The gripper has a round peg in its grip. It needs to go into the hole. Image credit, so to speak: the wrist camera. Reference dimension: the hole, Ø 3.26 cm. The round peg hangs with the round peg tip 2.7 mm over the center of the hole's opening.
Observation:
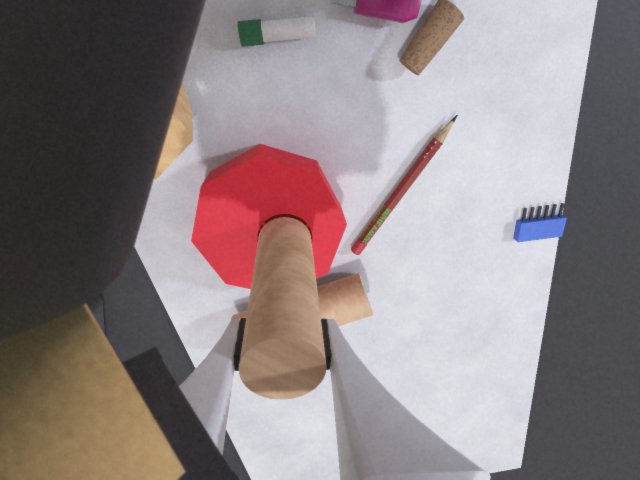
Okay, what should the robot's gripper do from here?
It's lined up and straight, so push it straight in.

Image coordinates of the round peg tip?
(284, 241)

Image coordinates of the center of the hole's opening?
(285, 238)

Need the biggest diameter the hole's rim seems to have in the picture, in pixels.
55 px

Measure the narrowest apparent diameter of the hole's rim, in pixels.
48 px

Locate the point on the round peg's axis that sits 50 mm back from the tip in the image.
(284, 292)

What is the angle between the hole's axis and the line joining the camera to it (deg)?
28°

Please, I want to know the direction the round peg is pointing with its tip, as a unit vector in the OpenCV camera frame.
[-0.08, -0.48, 0.88]

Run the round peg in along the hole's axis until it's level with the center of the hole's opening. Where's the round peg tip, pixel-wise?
(285, 238)

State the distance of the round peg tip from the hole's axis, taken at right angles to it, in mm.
0.0 mm
